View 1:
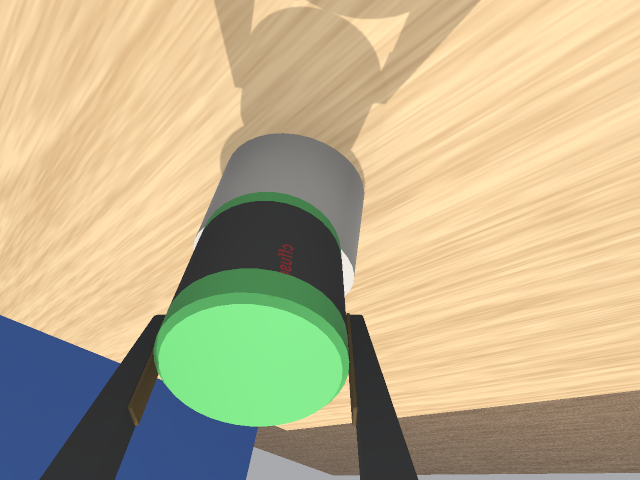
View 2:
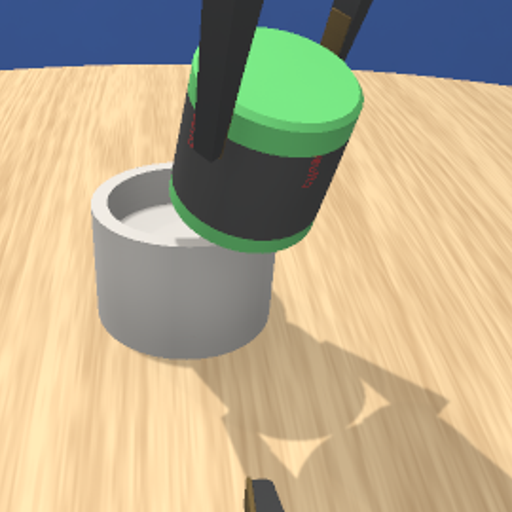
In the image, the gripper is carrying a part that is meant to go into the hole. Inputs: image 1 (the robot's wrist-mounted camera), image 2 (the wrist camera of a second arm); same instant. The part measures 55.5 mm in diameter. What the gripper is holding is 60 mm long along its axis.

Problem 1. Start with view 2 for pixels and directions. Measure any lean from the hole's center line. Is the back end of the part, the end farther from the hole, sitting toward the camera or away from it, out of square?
Toward the camera

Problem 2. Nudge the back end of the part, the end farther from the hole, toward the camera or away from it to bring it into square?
Away from it

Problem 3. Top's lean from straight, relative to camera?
19° toward the camera.

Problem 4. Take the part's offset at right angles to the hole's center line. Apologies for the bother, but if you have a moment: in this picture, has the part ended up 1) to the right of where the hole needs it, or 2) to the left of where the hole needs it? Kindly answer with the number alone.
1

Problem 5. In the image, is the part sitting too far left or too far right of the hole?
Right

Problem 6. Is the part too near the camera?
Yes

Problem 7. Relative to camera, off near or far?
Near

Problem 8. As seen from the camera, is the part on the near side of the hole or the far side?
near

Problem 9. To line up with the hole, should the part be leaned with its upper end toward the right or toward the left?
Its upper end should be leaned toward the left.

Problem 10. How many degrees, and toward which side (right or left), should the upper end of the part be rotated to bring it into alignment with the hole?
9° to the left

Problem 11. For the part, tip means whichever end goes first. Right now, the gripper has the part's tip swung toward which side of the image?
Left
